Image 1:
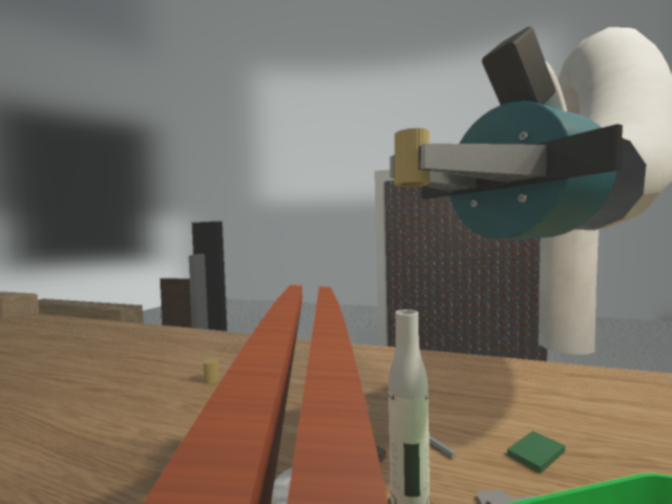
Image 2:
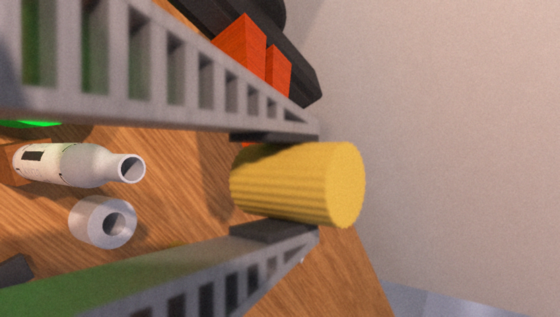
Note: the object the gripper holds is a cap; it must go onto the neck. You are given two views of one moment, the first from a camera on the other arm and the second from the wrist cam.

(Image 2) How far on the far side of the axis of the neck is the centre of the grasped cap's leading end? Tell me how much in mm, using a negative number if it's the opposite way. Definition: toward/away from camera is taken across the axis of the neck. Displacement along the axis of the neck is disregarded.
-4.8
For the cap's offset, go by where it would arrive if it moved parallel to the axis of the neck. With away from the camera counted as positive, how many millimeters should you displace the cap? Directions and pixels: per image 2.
4.8 mm
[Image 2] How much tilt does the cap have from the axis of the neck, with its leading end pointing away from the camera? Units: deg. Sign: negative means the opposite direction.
+1
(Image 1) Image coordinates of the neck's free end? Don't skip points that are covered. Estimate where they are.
(406, 312)
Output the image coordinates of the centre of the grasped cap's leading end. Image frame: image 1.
(411, 184)
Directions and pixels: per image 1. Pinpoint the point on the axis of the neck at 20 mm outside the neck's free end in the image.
(405, 275)
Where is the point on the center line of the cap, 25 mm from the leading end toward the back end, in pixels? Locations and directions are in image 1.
(411, 136)
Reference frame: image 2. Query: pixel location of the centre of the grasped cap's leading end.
(254, 178)
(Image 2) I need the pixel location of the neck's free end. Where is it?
(132, 168)
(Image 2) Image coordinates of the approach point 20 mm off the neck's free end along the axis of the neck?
(162, 171)
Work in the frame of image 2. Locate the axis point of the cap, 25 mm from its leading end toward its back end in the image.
(339, 184)
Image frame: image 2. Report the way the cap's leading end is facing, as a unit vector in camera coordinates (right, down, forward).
[-0.79, -0.01, 0.62]
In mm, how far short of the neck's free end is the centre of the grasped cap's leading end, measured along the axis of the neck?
69.1 mm
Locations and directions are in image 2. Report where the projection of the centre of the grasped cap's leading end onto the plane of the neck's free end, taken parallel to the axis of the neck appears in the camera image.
(120, 168)
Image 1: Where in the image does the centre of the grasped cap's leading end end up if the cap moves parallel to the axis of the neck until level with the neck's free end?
(413, 311)
